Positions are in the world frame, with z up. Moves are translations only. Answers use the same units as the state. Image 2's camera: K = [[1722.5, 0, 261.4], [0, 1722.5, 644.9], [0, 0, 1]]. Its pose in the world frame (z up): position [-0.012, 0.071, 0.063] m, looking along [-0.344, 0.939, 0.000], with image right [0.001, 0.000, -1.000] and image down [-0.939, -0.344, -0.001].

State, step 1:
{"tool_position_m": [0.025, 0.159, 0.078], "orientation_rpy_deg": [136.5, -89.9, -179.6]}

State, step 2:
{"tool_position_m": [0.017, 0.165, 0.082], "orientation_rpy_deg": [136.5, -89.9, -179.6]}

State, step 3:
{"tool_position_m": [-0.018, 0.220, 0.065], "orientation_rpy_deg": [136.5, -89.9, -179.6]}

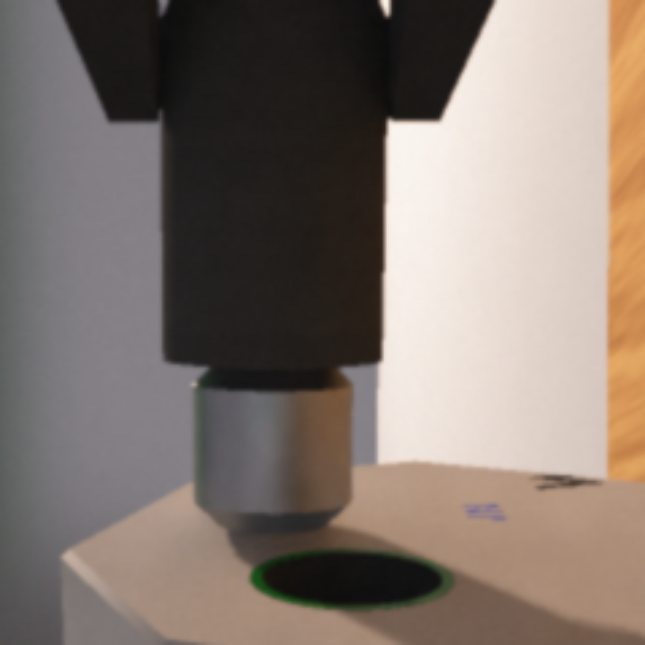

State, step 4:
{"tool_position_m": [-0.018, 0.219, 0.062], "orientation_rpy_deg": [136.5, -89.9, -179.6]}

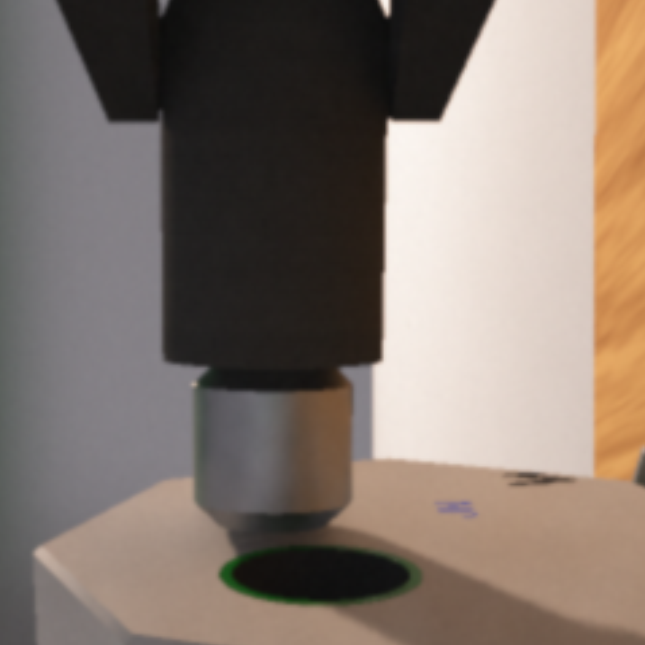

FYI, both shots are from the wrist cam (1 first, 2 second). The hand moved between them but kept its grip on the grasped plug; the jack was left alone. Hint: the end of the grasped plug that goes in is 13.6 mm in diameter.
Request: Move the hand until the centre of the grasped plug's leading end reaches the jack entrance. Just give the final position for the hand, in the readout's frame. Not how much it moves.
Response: [-0.019, 0.206, 0.058]
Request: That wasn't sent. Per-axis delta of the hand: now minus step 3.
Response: [0.000, -0.001, -0.003]
